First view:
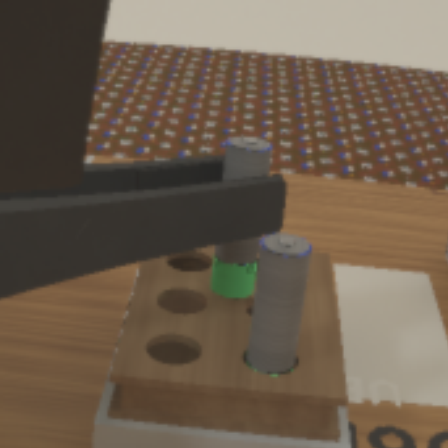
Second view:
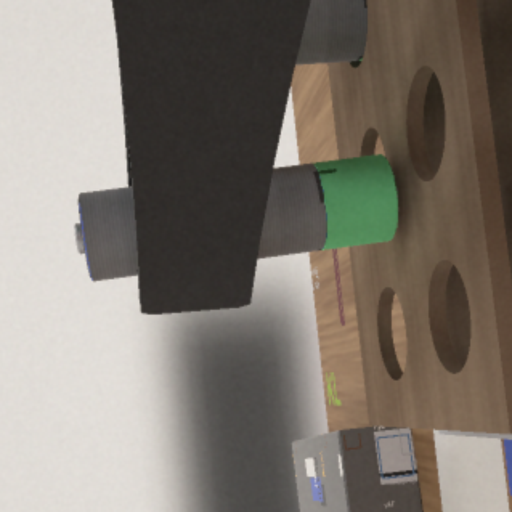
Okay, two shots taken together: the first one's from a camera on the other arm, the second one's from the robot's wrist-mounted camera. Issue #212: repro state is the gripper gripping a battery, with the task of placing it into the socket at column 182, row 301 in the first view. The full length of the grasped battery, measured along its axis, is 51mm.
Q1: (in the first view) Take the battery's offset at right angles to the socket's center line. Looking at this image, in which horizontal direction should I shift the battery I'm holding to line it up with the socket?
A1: To the left.
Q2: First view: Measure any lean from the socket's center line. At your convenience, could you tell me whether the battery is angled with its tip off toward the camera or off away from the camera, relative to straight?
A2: Toward
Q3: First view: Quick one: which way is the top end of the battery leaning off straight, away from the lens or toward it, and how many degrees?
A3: Away from the lens, 2°
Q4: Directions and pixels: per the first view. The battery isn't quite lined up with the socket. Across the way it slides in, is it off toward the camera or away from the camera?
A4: away
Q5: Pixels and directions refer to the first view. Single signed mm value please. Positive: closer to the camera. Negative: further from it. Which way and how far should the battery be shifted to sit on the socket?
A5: 7
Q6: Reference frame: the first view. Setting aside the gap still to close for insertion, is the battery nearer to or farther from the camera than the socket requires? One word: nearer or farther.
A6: farther
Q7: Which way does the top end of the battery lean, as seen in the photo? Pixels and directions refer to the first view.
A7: Right
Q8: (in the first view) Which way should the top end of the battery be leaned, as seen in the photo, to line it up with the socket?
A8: Left
